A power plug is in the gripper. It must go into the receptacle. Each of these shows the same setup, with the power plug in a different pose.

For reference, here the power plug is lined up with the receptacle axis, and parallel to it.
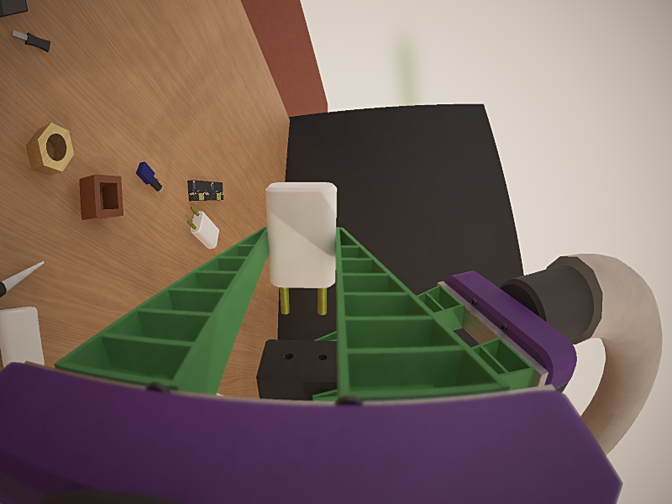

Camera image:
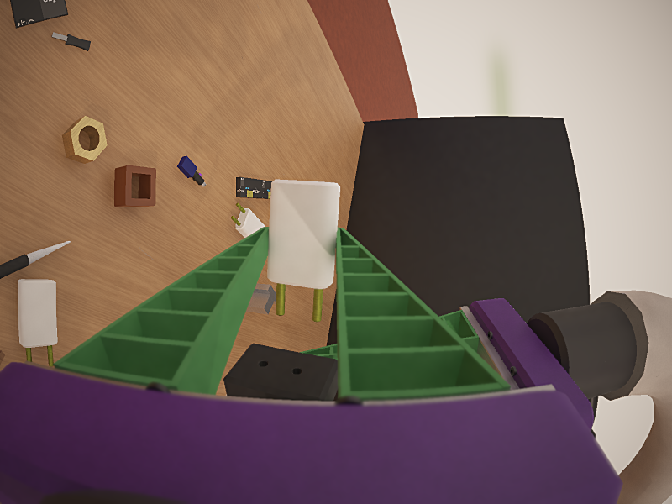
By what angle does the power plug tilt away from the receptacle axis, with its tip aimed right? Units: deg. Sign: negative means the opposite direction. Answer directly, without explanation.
-5
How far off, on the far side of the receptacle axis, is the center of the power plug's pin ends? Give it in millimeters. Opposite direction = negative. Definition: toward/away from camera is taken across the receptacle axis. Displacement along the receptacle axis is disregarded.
3.4
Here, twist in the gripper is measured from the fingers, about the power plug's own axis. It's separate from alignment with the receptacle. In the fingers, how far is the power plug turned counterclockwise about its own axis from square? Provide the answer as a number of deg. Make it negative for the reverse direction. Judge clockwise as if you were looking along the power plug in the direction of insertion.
-14
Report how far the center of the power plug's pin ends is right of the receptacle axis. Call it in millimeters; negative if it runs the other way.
10.8
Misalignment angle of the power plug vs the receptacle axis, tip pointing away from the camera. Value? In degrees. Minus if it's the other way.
-10

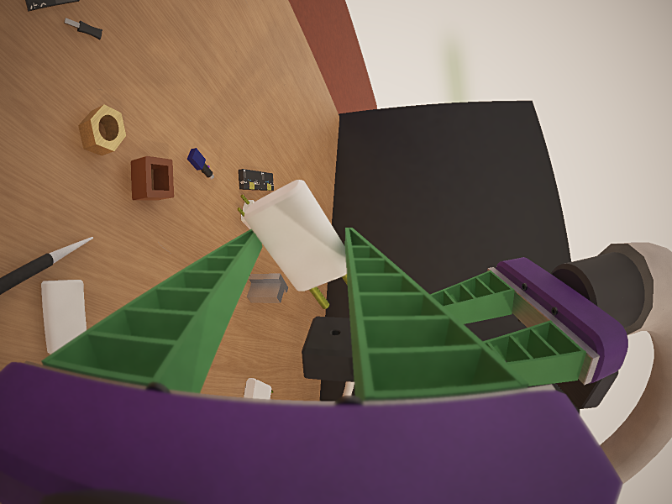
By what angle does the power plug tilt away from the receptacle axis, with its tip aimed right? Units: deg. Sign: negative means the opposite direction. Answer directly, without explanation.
28
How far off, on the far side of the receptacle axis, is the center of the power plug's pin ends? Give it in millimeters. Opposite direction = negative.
0.8
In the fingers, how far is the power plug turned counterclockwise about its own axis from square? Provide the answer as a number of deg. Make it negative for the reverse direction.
-5
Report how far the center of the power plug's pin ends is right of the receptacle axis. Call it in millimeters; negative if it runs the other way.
-5.6
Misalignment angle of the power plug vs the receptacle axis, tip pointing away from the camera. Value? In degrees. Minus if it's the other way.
10

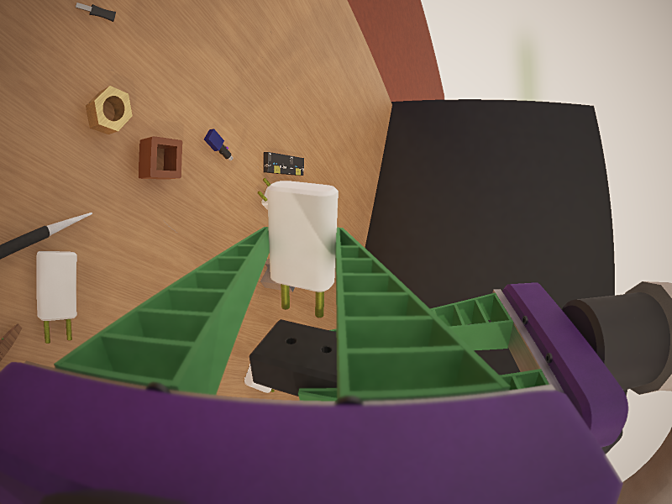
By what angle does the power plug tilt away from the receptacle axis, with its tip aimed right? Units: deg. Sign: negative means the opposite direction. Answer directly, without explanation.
-1
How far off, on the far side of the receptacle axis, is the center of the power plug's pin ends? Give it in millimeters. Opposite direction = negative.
13.7
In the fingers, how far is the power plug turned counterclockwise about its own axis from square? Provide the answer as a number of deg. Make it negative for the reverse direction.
-20
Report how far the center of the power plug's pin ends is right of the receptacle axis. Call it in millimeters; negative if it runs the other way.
-2.7
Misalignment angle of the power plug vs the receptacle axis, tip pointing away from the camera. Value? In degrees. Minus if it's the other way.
0

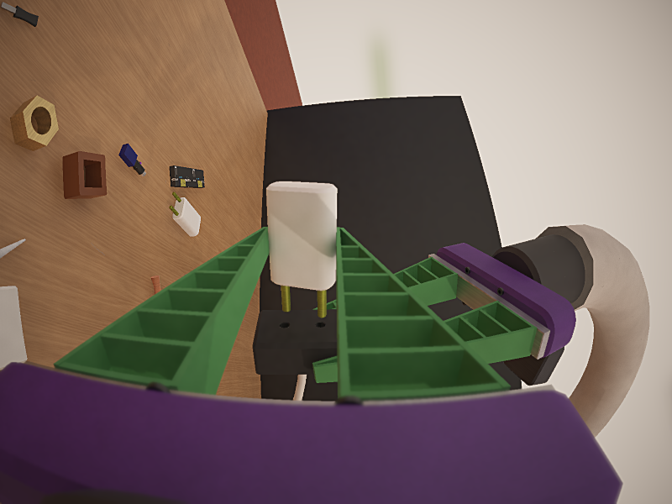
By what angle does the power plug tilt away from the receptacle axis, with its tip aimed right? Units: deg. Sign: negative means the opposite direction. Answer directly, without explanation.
0
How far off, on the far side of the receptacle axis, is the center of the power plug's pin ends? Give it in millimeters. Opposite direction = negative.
-2.7
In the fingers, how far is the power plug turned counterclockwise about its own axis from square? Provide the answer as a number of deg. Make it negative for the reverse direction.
-15
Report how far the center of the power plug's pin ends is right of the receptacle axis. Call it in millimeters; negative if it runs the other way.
1.0
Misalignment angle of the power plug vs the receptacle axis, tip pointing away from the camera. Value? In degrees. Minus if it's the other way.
0

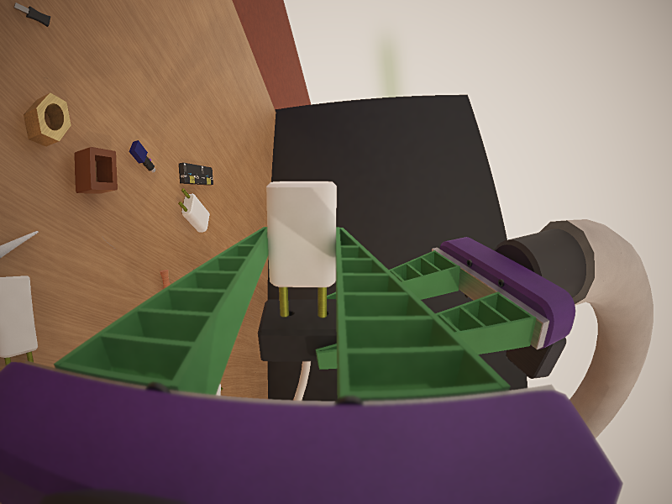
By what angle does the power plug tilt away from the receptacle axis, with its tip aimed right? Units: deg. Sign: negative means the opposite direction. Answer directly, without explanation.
0
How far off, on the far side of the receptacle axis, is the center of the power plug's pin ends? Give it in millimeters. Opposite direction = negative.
-14.6
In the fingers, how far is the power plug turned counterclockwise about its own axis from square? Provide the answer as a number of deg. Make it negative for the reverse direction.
0
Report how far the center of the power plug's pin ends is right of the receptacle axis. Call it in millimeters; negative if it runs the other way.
-1.7
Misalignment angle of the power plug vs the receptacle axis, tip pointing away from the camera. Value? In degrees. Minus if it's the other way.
-6

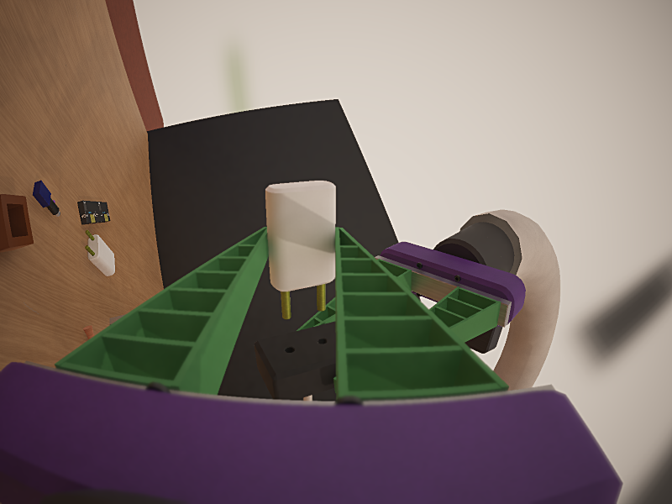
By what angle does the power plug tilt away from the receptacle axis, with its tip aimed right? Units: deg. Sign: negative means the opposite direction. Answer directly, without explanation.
0
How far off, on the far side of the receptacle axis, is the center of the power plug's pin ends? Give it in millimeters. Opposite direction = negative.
-0.1
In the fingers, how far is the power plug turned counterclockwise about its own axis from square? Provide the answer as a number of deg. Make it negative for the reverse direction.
27
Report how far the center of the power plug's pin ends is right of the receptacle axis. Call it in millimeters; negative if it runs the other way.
-0.3
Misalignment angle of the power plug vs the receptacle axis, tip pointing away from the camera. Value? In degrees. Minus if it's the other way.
0

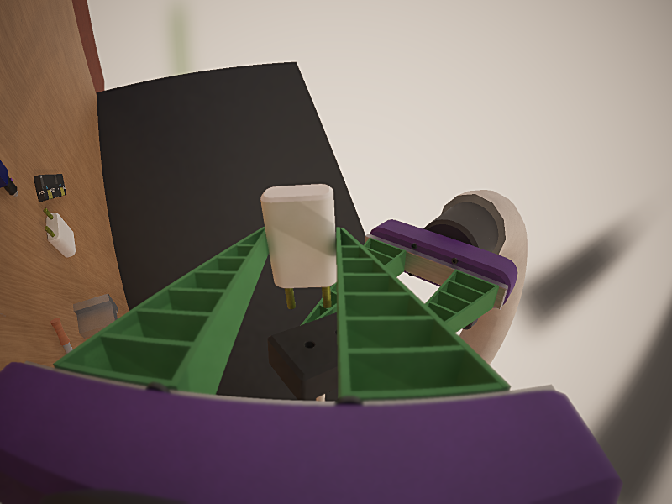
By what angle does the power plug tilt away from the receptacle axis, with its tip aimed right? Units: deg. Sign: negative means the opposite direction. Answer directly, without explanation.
7
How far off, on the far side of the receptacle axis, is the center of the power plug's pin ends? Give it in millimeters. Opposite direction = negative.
13.3
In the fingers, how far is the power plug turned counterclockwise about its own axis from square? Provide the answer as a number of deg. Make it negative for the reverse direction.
0
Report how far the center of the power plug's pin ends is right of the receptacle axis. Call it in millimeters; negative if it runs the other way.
-9.1
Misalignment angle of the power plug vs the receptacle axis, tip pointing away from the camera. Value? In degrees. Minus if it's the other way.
6
